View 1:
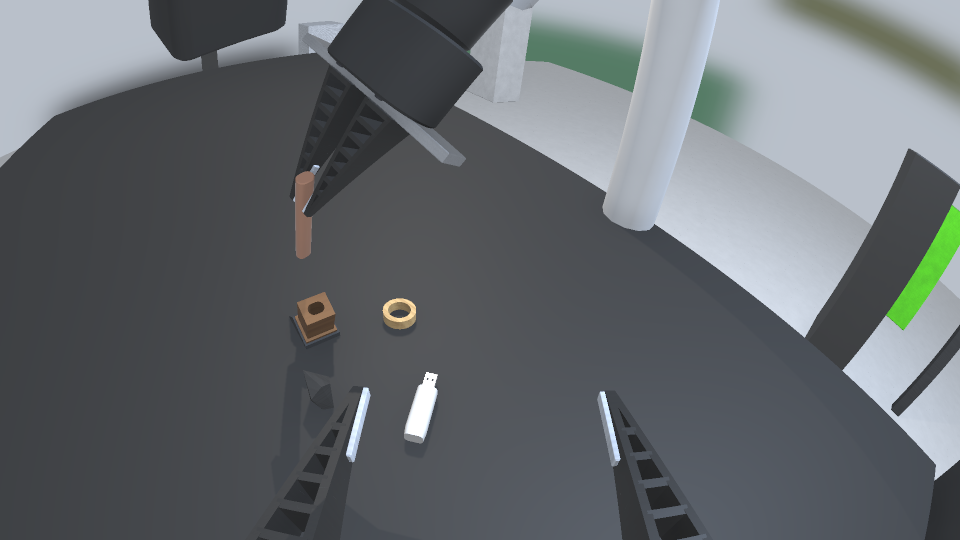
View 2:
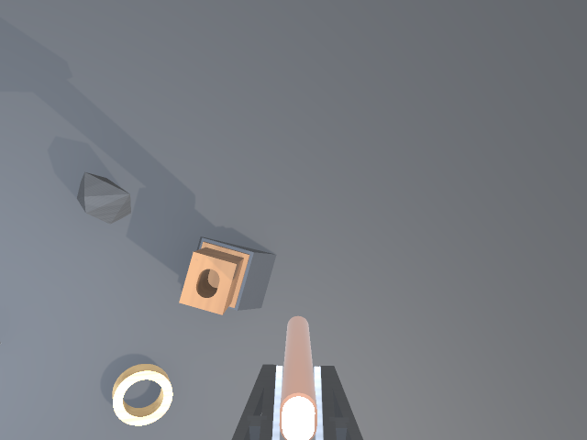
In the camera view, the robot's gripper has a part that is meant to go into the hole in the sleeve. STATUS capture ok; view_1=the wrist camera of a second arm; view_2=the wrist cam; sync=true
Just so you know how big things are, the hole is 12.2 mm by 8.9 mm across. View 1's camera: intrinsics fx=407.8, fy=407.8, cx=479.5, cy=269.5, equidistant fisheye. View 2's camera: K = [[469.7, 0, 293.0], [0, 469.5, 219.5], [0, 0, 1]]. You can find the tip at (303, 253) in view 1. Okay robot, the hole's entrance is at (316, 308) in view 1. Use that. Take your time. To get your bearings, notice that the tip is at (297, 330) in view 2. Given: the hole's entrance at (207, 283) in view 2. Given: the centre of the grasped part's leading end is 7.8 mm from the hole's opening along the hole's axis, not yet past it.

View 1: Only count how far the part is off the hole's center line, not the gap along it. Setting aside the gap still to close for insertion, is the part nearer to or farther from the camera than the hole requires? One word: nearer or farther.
farther

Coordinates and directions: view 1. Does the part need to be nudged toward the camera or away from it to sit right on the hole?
Toward it

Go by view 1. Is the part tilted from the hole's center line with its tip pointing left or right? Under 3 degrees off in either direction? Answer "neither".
neither

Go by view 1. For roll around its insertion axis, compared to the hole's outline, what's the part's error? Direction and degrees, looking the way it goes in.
Counterclockwise 15°
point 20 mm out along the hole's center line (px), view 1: (316, 295)
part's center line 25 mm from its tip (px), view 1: (303, 233)
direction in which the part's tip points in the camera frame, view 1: [-0.36, 0.50, 0.79]
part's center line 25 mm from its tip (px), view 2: (298, 348)
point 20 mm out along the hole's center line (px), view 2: (197, 291)
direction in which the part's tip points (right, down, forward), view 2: [0.01, -0.01, 1.00]
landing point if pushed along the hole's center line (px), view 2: (297, 325)
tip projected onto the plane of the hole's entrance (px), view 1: (303, 258)

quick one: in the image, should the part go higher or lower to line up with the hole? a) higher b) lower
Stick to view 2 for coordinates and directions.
a

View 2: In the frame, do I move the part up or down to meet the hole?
up

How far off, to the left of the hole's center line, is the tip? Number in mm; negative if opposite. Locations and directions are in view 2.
-37.4

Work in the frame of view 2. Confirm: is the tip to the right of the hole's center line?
yes
